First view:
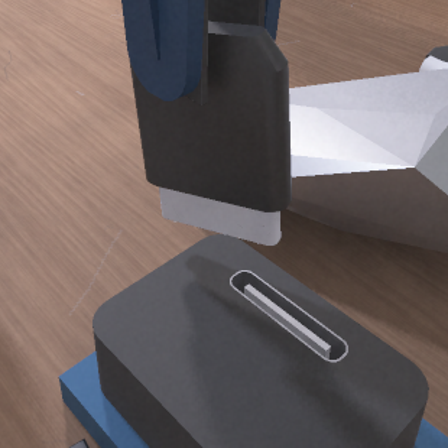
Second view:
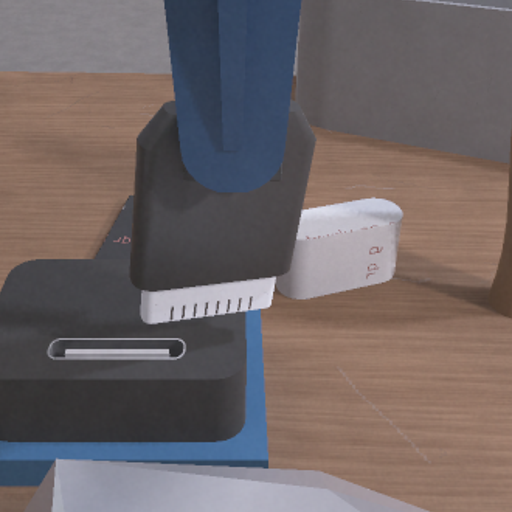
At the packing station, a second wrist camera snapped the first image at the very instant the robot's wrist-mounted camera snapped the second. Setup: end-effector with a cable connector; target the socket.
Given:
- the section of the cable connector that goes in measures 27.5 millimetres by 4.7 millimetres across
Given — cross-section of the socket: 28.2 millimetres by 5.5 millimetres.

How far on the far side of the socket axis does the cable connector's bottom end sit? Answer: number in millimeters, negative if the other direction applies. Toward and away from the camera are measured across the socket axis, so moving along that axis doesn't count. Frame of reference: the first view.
12.5
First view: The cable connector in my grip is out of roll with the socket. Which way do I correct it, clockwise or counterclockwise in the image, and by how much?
Clockwise, by 18.9°.
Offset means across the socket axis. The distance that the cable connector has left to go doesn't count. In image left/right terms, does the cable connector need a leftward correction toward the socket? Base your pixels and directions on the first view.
No
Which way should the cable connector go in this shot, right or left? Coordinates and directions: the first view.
It should go right.
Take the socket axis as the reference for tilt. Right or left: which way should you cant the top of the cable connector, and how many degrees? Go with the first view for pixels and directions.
Right, 5.2 degrees
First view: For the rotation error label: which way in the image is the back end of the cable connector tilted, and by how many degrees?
Left, 5.2°
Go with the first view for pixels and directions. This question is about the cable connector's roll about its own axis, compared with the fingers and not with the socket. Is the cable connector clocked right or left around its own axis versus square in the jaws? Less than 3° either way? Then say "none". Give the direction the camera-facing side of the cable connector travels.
Right
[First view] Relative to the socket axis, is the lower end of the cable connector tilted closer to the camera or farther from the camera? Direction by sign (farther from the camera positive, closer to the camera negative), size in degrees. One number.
-4.4
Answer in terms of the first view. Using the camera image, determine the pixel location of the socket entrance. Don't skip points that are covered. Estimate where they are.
[285, 312]
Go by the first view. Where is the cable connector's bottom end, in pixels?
[219, 226]
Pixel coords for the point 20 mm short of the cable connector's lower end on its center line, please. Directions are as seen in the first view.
[212, 145]
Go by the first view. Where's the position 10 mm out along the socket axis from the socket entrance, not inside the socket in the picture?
[289, 277]
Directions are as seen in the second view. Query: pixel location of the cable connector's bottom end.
[207, 308]
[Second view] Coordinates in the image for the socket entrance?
[116, 348]
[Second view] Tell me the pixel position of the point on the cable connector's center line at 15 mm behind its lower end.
[215, 249]
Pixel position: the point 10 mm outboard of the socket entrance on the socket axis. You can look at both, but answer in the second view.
[112, 312]
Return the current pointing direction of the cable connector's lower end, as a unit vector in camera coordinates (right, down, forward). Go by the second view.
[-0.12, 0.86, 0.50]
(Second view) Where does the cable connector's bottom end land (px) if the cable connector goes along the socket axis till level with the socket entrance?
[208, 347]
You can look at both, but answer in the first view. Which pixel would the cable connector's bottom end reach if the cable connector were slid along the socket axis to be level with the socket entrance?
[218, 262]
